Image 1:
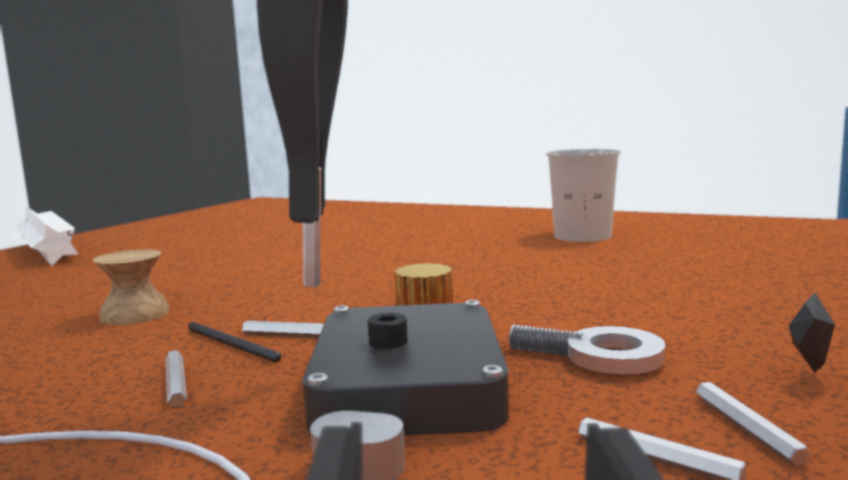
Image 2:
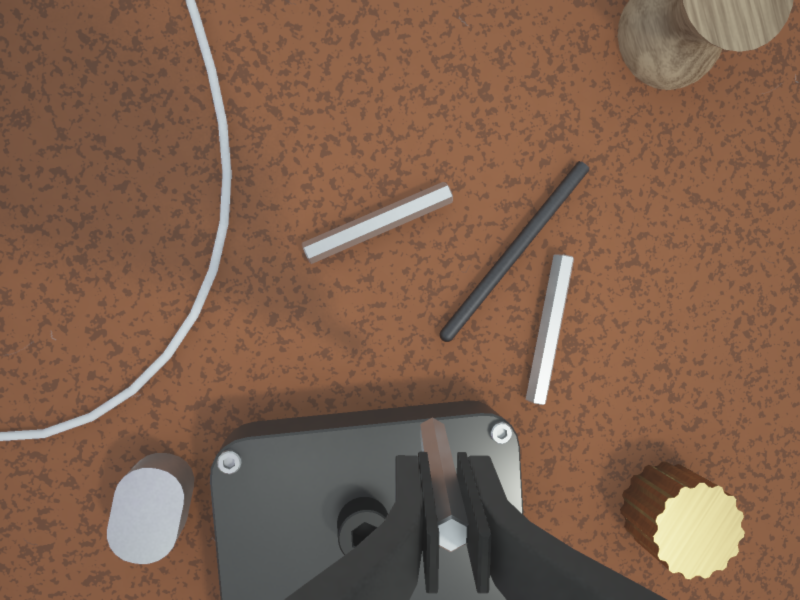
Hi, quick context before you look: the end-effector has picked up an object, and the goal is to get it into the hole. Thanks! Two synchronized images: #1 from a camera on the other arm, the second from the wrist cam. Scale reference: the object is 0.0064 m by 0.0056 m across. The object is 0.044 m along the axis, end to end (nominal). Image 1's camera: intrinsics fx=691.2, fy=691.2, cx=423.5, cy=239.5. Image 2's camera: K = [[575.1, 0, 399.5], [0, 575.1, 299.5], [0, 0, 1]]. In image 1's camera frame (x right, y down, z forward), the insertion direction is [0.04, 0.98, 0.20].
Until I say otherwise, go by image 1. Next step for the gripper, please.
Tilt the object's back end 4 deg left and 8 deg away from the camera, pivoting on its tip. Turn it 4 deg counterclockwise, as seen from its back end. Shift the object 26.0 mm right and 19.9 mm toward the camera. Then slide it straight in.

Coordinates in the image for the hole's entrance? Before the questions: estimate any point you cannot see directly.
(387, 318)

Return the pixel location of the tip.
(311, 285)

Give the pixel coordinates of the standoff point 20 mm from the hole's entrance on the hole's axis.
(384, 262)

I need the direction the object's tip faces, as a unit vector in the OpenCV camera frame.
[-0.05, 0.95, 0.32]

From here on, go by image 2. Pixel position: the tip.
(431, 430)

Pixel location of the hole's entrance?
(365, 537)

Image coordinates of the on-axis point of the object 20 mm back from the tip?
(438, 467)

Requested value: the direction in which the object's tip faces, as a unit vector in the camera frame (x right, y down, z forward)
[-0.01, -0.15, 0.99]

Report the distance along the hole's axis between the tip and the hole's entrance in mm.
8.6 mm

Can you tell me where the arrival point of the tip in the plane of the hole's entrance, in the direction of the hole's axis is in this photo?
(425, 420)

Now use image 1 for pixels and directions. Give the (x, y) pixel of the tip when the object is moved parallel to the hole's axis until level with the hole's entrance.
(313, 307)

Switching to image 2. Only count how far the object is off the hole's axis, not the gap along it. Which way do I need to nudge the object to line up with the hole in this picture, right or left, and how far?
Left, 23.5 mm

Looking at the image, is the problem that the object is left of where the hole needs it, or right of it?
It's right of it.

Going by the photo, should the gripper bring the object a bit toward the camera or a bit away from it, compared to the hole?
A bit away from the camera, 22.7 mm.

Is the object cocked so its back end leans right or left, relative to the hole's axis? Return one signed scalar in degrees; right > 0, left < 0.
-8
